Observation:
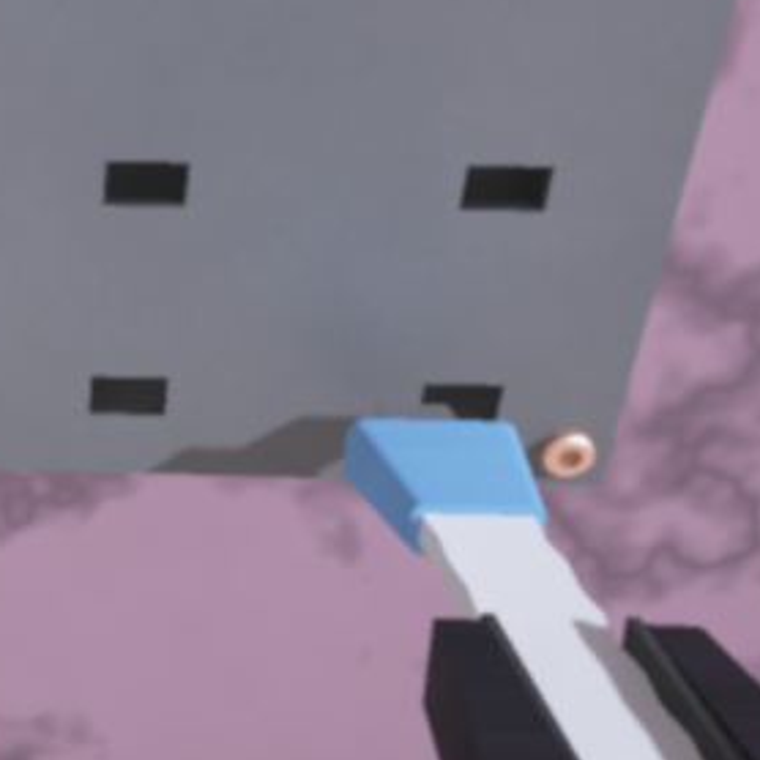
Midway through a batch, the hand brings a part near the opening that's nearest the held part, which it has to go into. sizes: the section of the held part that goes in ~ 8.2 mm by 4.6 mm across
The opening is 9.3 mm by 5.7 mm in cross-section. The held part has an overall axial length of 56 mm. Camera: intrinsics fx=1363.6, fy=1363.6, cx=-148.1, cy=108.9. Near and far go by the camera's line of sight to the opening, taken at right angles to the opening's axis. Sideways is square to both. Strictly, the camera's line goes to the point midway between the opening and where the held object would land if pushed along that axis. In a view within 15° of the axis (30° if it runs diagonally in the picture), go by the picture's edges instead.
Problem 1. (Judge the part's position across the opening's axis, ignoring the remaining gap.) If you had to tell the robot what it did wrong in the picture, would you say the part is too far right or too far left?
I'd say it's too far left.
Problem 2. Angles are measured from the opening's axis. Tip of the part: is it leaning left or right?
Left.
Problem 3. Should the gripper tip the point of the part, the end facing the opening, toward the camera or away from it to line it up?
Toward the camera
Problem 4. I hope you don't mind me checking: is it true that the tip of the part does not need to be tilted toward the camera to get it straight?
No
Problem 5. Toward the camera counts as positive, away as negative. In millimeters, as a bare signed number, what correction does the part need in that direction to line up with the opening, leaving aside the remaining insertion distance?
-4.8
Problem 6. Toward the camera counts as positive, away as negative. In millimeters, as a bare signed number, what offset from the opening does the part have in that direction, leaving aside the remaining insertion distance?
4.8
